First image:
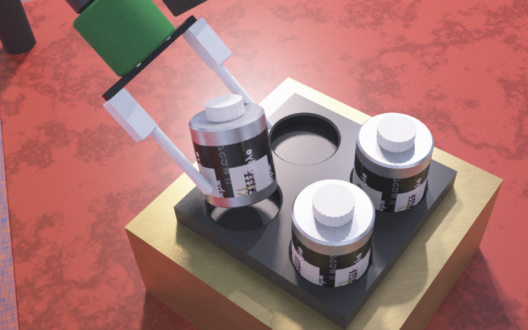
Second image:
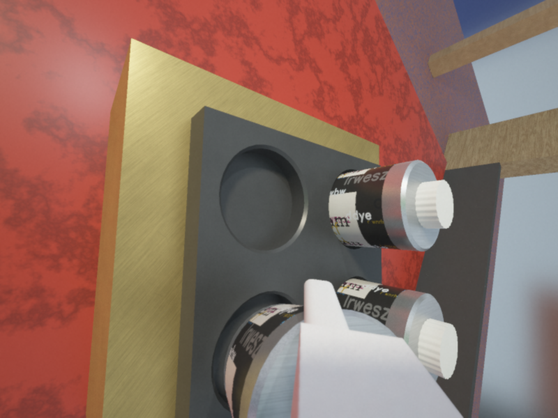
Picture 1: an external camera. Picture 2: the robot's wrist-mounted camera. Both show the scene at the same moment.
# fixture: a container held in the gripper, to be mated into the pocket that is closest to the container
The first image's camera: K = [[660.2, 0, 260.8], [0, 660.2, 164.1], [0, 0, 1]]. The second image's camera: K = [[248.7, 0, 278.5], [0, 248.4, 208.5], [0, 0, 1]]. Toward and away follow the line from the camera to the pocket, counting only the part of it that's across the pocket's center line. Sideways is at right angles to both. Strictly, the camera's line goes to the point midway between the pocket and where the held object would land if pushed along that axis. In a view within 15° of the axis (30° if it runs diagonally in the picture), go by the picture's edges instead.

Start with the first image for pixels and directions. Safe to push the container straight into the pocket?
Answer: No. Tilt the container's rear end 5 degrees to the right and 26 degrees toward the viewer, pivoting on its leading end. Shift the container 1 mm to the right and 2 mm away from the viewer. Then push it straight in.
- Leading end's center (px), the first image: (241, 191)
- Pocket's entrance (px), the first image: (243, 199)
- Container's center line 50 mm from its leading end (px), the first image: (230, 138)
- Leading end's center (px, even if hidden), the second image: (281, 364)
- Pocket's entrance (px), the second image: (265, 349)
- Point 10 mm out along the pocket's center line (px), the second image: (275, 356)
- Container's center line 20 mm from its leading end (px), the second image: (293, 374)
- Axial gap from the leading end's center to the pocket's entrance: 14 mm
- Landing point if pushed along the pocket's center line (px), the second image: (266, 354)
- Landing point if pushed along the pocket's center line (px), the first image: (242, 201)
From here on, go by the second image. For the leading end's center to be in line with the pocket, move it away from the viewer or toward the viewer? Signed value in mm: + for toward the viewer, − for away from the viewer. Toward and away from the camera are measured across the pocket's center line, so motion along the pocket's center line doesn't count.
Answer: 2
